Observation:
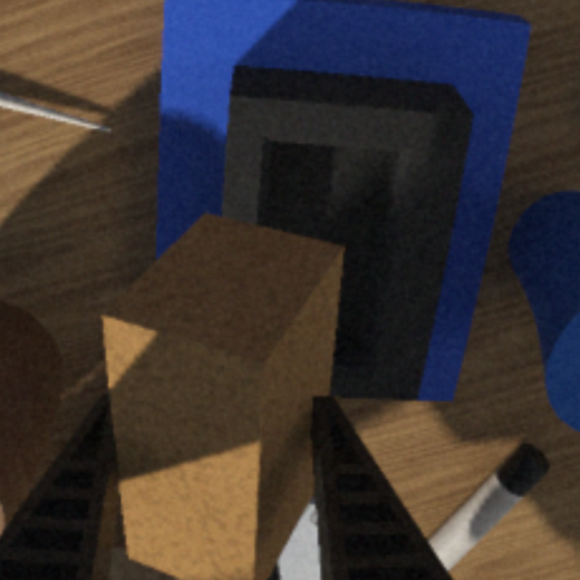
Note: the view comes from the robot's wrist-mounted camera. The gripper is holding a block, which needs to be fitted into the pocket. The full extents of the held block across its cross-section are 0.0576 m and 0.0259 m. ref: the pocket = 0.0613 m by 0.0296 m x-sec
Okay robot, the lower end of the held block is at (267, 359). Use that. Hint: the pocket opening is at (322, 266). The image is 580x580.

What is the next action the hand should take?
Swing the block's back end 23° to the right, pivoting on its leading end. Move the block 12.9 mm to the right and 7.0 mm away from the viewer. Then slide it straight in.

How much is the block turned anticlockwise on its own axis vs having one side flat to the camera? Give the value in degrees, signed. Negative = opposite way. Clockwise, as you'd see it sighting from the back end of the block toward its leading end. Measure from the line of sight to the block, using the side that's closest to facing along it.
+24
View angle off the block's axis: 43°
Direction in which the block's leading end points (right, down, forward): [0.39, -0.44, 0.81]
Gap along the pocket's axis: 47.4 mm
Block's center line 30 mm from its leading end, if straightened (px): (266, 465)
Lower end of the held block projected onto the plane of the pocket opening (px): (267, 244)
